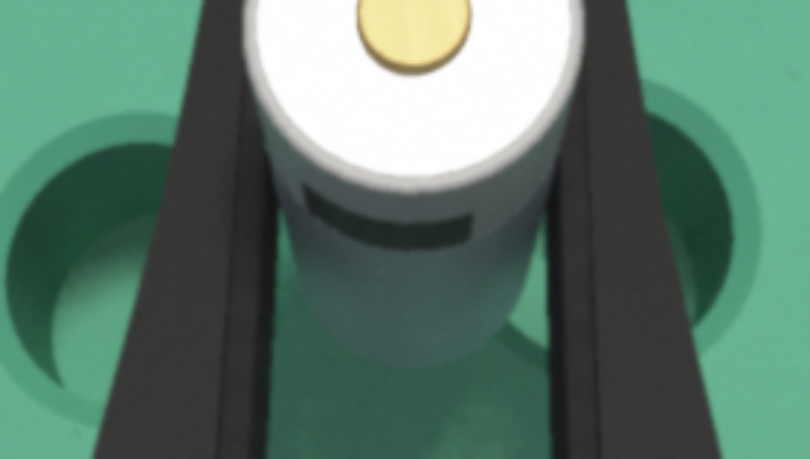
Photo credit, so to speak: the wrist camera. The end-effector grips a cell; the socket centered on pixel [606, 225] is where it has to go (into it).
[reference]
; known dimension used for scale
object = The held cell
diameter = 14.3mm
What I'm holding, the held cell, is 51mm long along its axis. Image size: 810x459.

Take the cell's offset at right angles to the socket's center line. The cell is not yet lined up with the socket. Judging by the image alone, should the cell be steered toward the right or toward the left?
Toward the right
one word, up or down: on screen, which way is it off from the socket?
down
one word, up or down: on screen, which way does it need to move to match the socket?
up
